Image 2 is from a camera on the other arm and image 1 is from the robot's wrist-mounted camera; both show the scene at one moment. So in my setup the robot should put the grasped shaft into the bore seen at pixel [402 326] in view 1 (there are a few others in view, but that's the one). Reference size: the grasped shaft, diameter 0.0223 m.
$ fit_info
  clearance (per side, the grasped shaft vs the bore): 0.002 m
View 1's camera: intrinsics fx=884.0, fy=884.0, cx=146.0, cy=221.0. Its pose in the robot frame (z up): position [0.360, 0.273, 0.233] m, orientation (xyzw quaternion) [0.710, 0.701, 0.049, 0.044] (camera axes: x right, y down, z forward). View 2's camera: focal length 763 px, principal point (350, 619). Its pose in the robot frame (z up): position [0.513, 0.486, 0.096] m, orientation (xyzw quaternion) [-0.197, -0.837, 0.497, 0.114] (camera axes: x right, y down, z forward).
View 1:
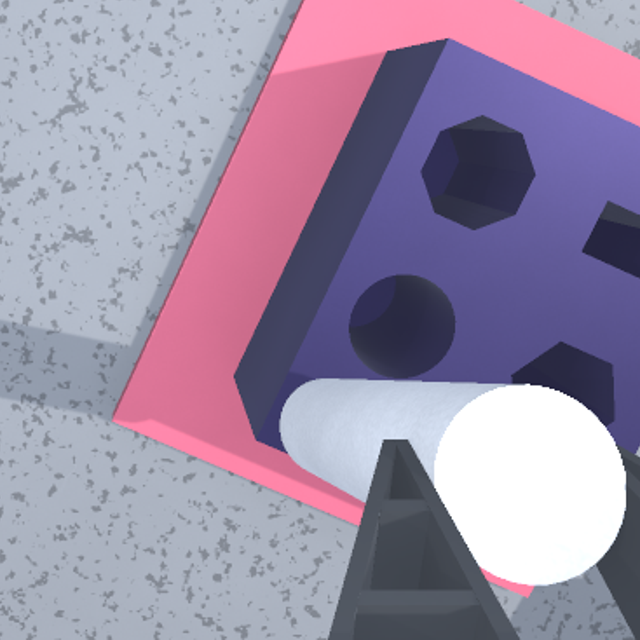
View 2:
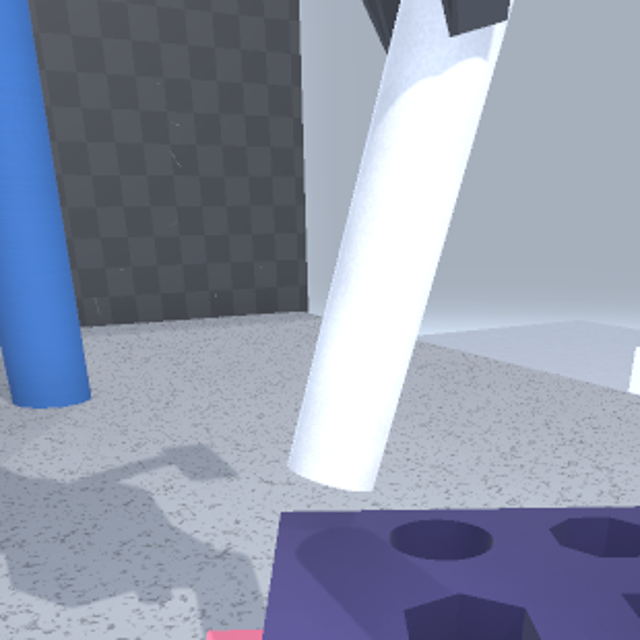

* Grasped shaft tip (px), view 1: (327, 426)
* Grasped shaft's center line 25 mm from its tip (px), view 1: (354, 434)
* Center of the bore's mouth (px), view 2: (440, 538)
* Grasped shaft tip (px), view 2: (330, 476)
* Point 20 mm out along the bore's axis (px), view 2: (445, 460)
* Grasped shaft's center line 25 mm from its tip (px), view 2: (357, 376)
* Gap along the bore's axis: 13 mm
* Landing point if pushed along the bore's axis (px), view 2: (331, 524)
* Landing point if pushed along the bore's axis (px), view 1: (316, 408)

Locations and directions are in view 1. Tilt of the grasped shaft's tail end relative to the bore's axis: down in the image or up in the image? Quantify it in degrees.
17° up

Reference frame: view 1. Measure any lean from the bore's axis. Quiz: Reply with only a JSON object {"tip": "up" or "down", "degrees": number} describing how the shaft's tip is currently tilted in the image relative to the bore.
{"tip": "down", "degrees": 17}

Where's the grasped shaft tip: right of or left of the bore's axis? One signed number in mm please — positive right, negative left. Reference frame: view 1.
-21

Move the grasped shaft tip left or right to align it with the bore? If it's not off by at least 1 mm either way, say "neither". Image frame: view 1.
Right

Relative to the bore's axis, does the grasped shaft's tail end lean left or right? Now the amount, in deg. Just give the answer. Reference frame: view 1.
1° right

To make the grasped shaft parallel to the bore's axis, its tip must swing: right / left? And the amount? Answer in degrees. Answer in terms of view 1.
1° right

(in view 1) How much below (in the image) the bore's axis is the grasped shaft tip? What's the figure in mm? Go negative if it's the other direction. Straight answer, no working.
21

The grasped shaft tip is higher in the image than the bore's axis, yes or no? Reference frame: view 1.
No

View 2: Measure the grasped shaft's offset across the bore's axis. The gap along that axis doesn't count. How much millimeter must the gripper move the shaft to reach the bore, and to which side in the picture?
28 mm to the right
